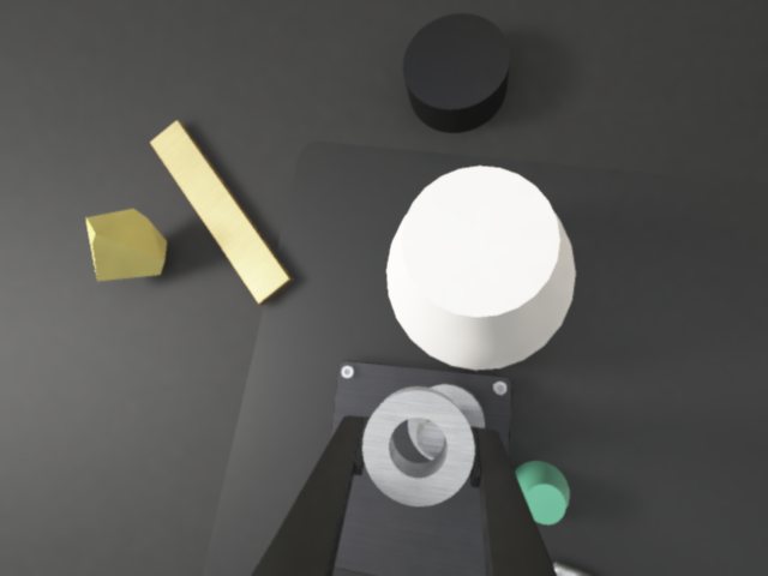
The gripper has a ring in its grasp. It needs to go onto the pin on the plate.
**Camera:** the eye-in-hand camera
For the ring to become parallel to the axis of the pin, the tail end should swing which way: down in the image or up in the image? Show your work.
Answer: Leading end at [418, 436]
10 mm back along its center line: [418, 441]
If it were straight, that would be at [414, 440]
The difference has a component of 1.4 px down in the image
At about 3.37 px/mm, that's 1.4 / 3.37 = 0.4 mm
Its tail end leans asin(0.4 / 10) = 2° that way, so its leading end points up in the image
So: Up
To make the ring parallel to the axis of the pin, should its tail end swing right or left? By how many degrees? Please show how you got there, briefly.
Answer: Leading end at [418, 436]
10 mm back along its center line: [418, 441]
If it were straight, that would be at [414, 440]
The difference has a component of 3.5 px right
At about 3.22 px/mm, that's 3.5 / 3.22 = 1.1 mm
Its tail end leans asin(1.1 / 10) = 6° that way, so its leading end points left
So: 6° left
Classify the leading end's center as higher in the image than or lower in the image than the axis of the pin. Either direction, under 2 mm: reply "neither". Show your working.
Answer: Leading end at [418, 436], pin at [437, 436]
Gap along the axis ≈ 3.2 mm
Pushed straight on, it lands at [419, 435]
Its miss has a component of 0.9 px up in the image
Scale that way ≈ 3.11 px/mm
Offset = 0.9 / 3.11 = 0.3 mm
So: neither
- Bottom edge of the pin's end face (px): [437, 453]
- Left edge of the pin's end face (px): [421, 436]
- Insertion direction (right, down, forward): [0.19, 0.18, 0.97]
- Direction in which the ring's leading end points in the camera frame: [0.08, 0.14, 0.99]
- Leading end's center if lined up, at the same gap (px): [436, 437]
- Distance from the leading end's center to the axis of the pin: 5.8 mm
